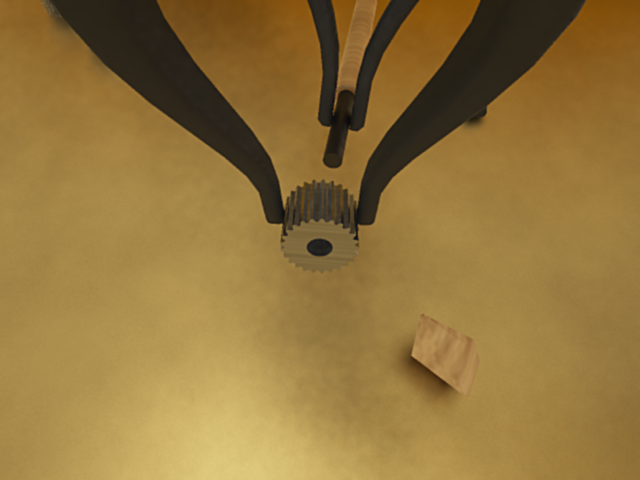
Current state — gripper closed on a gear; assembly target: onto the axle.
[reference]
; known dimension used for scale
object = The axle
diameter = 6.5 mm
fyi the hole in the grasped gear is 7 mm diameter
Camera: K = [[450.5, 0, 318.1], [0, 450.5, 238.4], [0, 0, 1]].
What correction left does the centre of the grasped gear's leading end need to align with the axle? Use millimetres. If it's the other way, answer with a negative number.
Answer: 0
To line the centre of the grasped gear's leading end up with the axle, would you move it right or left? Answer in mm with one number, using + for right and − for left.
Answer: 0
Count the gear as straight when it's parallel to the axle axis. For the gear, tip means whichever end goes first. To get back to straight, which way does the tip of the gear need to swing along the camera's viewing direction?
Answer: Toward the camera
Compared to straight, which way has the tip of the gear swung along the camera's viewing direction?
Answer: Away from the camera
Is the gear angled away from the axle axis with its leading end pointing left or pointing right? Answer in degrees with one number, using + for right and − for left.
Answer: -7
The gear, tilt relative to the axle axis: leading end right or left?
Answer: Left
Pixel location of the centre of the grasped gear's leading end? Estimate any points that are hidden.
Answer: (320, 208)
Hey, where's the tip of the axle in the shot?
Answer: (332, 161)
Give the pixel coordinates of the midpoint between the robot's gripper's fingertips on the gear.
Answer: (320, 218)
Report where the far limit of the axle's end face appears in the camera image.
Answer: (330, 168)
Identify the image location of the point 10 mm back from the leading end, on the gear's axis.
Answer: (320, 232)
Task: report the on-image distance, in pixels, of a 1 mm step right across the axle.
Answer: 3.1
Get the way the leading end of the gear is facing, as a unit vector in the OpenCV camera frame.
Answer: [0.03, -0.71, 0.70]
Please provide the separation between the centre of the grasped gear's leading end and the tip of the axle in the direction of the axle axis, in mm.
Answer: 23
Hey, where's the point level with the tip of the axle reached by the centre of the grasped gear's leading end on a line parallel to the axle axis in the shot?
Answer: (332, 156)
